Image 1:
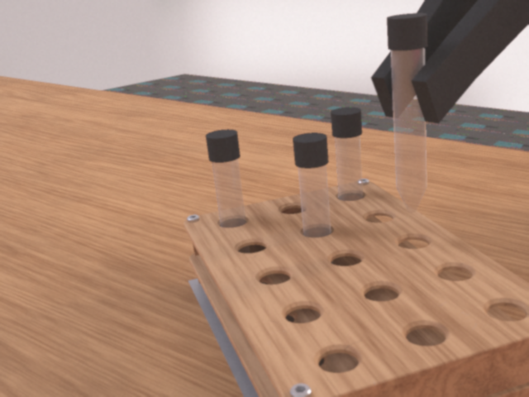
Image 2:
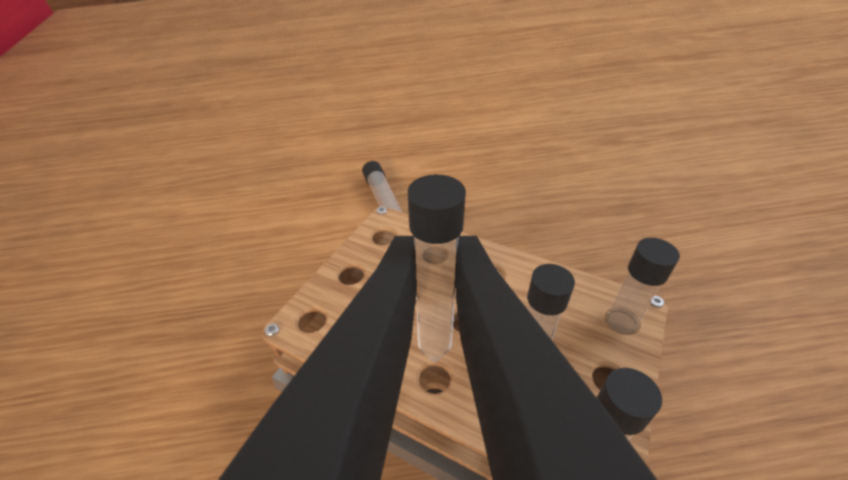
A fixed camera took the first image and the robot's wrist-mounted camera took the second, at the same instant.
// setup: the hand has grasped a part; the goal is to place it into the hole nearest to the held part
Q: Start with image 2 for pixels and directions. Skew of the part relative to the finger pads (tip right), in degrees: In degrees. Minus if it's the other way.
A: -1
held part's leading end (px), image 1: (412,211)
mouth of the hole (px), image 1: (413,241)
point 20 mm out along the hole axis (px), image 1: (412,199)
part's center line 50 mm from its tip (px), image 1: (408,99)
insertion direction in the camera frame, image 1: [0.10, 0.92, 0.37]
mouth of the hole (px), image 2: (434,377)
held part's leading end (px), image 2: (434,358)
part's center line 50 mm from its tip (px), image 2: (435,275)
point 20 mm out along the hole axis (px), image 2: (434,351)
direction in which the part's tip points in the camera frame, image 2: [0.01, 0.73, 0.69]
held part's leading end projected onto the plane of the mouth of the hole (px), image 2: (434,376)
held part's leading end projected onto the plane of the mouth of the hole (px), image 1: (412,241)

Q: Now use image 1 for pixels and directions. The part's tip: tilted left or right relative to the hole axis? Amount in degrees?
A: 0 deg

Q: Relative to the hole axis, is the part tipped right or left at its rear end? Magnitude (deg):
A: 0 deg

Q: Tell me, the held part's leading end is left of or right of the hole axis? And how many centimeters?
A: 0.0 cm
